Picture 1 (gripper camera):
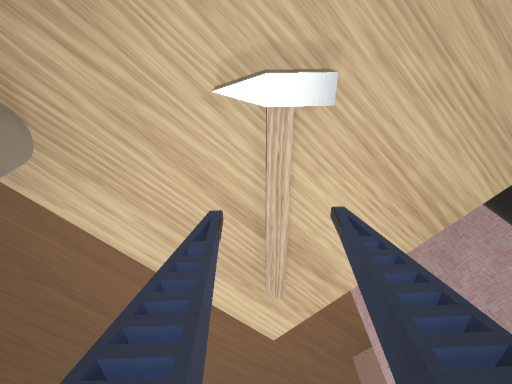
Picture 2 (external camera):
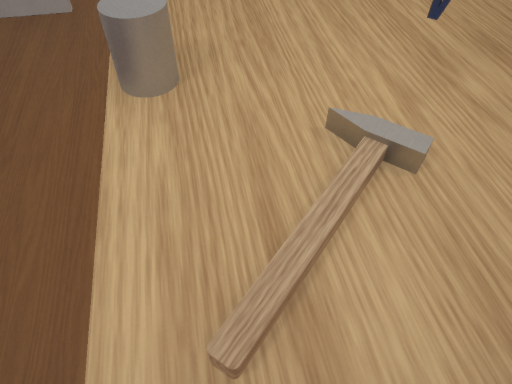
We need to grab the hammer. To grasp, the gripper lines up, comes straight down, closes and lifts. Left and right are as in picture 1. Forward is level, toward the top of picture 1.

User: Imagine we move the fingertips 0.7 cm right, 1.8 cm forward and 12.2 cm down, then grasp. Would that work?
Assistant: Yes.
